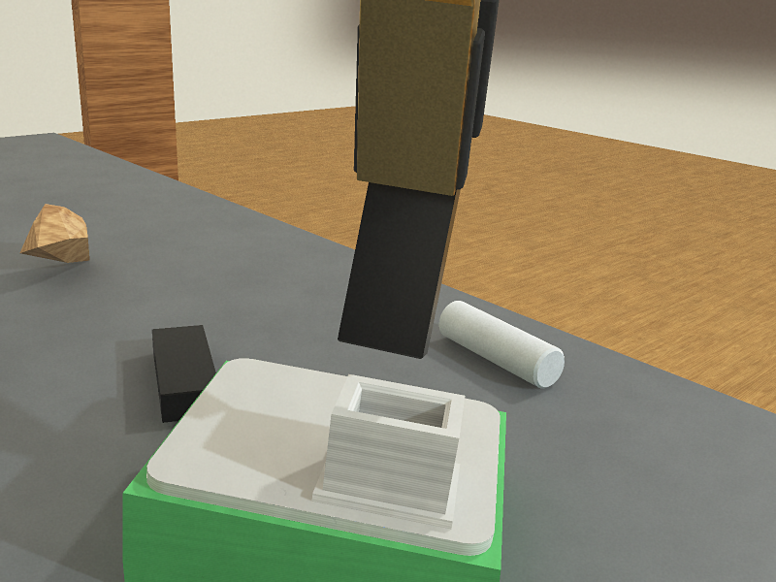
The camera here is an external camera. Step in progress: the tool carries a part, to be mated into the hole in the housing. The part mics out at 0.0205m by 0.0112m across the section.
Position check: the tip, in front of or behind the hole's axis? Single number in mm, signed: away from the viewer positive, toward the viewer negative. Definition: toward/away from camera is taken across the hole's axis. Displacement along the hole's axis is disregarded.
0.3
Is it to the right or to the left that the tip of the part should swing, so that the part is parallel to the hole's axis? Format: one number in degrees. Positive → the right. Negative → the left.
3
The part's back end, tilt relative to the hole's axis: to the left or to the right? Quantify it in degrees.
3° right
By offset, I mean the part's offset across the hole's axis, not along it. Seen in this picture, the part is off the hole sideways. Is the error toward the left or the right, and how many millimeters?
Toward the left, 6.2 mm
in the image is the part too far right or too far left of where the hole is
too far left
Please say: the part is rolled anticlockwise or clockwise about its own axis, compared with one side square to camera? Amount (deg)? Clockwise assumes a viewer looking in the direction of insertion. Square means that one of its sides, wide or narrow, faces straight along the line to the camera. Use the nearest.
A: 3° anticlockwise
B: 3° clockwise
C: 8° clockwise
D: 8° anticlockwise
C
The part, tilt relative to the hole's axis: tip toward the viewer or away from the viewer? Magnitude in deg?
19° toward
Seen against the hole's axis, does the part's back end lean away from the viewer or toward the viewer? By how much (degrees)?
19° away
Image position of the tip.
[382, 348]
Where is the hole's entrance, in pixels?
[400, 404]
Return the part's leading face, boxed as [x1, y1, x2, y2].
[339, 338, 424, 359]
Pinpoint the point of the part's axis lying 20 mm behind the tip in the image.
[399, 266]
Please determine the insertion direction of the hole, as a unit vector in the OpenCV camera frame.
[-0.12, 0.92, 0.37]
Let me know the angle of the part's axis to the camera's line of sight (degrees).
84
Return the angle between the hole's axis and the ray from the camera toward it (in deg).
61
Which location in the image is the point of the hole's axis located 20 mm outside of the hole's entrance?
[411, 330]
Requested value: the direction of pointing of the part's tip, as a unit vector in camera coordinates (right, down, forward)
[-0.20, 0.98, 0.04]
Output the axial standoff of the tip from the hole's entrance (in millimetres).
14.2
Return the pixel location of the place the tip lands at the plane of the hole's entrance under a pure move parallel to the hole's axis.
[375, 400]
